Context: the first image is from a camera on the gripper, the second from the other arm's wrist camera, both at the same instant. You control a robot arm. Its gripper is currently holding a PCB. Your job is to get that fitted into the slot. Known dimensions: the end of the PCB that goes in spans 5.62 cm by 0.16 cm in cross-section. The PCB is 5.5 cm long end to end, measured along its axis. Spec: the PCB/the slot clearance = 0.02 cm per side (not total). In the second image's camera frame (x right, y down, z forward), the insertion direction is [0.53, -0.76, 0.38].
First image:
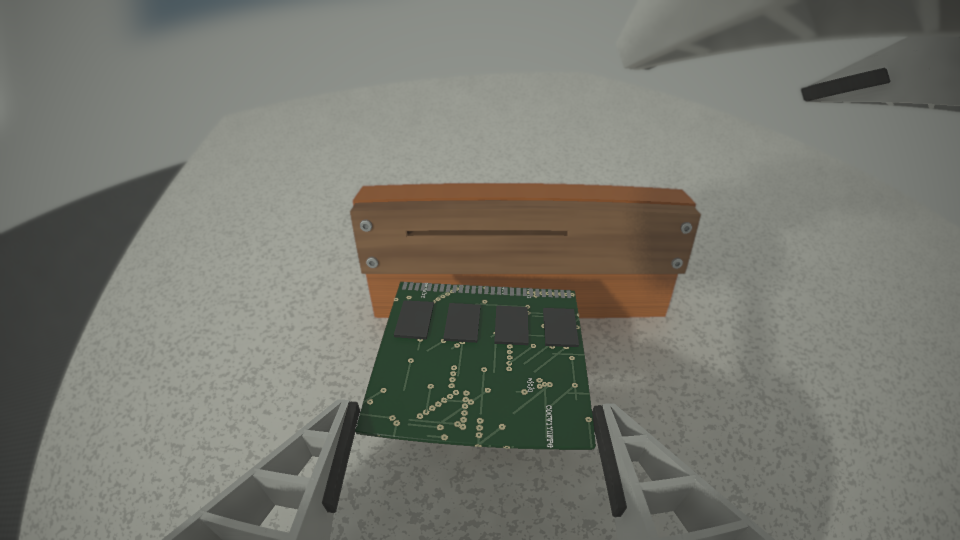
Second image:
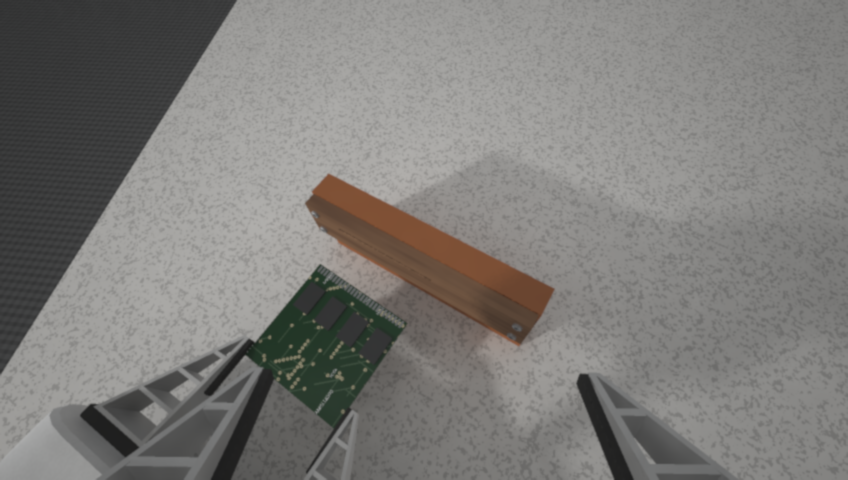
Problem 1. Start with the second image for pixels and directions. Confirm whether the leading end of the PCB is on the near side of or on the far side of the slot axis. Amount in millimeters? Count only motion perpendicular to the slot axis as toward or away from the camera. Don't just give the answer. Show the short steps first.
The second image: leading end at (362, 292), slot at (383, 254)
The first image: leading end at (487, 287), slot at (487, 233)
Let g be the gap along the axis, d the offset away from the second image's camera, and s the offset to the right in the second image
s ≈ 3.3 mm
In the second image it looks 21.6 mm out along the axis: 0.95 g + 0.3 d = 21.6
In the first image it looks 17.2 mm out along the axis: 0.48 g + 0.82 d + 0.32 s = 17.2
Solving: g = 20.3 mm, d = 7.8 mm
Answer: far side, 7.8 mm
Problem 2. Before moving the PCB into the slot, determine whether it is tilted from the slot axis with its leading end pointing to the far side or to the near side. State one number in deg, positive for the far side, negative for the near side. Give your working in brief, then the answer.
If it were straight, the PCB would be seen about 79° from end-on
It's seen about 84° from end-on
Its rear end leans 84 - 79 = 5° to the far side, so its leading end points to the near side
Answer: -5
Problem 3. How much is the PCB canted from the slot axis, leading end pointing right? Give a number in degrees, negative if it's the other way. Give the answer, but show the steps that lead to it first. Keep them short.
Leading end at (362, 292)
50 mm back along its center line: (295, 379)
If it were straight, that would be at (296, 381)
The difference has a component of 1.2 px left
At about 2.2 px/mm, that's 1.2 / 2.2 = 0.5 mm
Its rear end leans asin(0.5 / 50) = 1° that way, so its leading end points right
Answer: 1
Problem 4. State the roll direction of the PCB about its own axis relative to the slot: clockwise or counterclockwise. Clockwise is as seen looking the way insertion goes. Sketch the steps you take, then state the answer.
Across its leading end, its midline runs from (321, 264) to (406, 322)
Matched to the slot, that would run from (322, 265) to (406, 322)
So it's rolled about 2° clockwise
Answer: clockwise
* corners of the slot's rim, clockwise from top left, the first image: (408, 231), (566, 231), (566, 236), (408, 236)
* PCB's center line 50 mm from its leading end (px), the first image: (475, 425)
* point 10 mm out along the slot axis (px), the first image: (487, 248)
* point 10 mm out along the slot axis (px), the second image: (371, 269)
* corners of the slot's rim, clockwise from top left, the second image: (339, 228), (429, 279), (429, 281), (340, 230)
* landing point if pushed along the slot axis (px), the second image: (385, 261)
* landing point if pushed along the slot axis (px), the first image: (487, 254)
